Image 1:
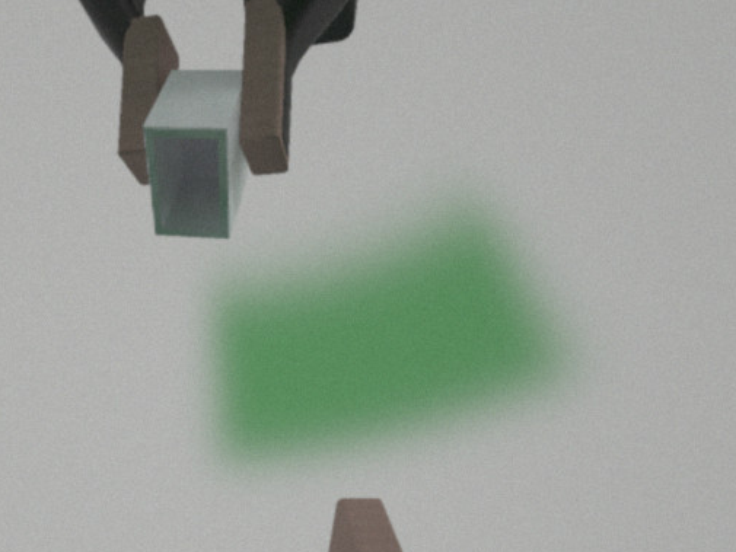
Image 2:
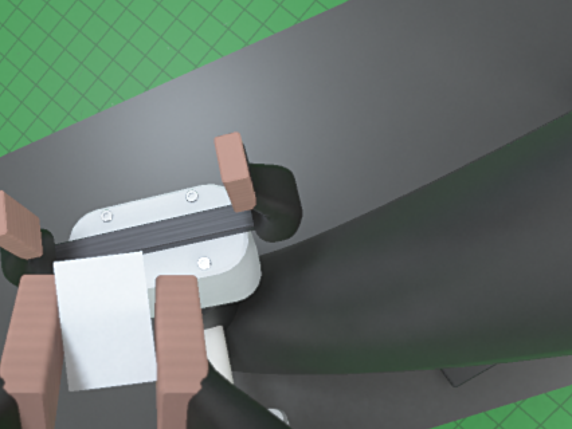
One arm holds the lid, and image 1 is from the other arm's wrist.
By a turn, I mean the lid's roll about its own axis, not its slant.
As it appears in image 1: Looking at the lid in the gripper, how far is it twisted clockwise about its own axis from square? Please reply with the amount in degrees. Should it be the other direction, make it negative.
7
